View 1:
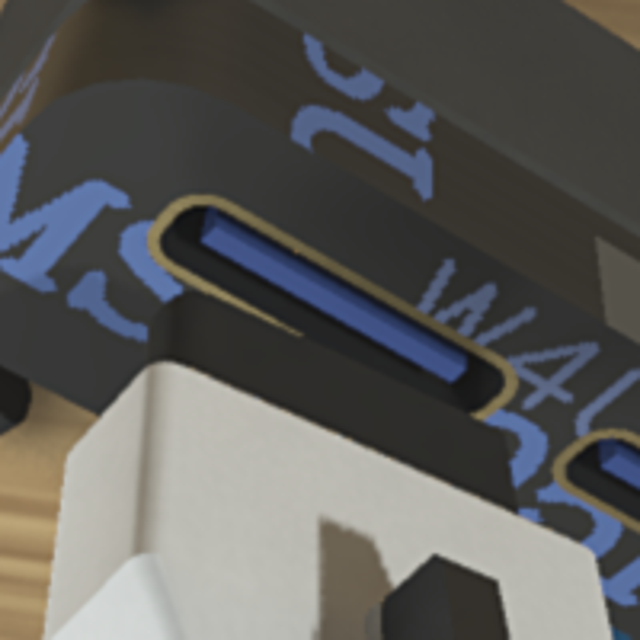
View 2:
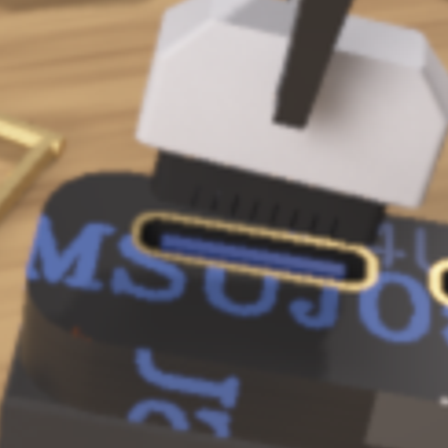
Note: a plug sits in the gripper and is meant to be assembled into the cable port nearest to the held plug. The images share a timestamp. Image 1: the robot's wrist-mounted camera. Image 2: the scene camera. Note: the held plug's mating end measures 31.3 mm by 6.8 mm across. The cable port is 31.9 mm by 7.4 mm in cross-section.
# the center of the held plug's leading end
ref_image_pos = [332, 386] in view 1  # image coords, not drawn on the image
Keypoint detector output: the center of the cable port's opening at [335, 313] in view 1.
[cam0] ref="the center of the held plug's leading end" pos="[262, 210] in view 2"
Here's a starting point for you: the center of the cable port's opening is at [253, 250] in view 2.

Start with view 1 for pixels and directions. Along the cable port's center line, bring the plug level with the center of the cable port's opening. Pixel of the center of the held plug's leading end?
[338, 314]

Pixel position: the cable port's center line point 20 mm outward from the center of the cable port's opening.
[317, 538]

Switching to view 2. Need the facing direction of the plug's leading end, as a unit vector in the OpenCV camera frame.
[-0.16, 0.83, 0.53]

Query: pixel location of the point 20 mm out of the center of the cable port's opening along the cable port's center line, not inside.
[274, 136]

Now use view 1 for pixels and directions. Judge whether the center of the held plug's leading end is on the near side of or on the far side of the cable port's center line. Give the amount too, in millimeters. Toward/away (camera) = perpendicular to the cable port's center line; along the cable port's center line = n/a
0.0 mm

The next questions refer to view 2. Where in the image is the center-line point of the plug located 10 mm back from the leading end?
[279, 152]

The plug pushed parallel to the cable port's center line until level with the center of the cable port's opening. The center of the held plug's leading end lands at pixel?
[254, 250]

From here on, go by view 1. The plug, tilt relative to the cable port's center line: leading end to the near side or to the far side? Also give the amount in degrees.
0°

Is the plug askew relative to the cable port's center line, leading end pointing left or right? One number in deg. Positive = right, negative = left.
-6

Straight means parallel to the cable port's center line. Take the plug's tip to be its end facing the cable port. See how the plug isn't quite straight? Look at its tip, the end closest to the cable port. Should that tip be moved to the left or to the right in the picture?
Right

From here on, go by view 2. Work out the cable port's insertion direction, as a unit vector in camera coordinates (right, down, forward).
[-0.06, 0.82, 0.57]

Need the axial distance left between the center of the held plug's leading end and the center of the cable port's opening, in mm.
7.1

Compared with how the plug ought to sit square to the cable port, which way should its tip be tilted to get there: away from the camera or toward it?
Away from the camera

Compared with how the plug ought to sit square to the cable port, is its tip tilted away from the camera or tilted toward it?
Toward it
